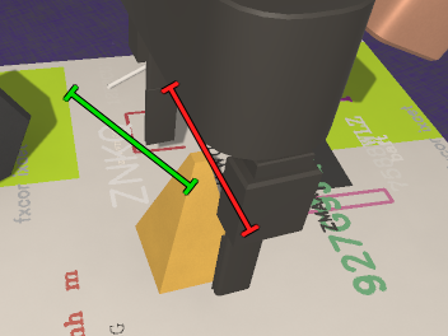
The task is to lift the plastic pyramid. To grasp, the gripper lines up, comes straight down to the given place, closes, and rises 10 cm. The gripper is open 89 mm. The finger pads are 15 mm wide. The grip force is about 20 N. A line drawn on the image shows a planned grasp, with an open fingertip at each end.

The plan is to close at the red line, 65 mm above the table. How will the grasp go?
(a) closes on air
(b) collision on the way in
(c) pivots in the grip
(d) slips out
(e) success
a
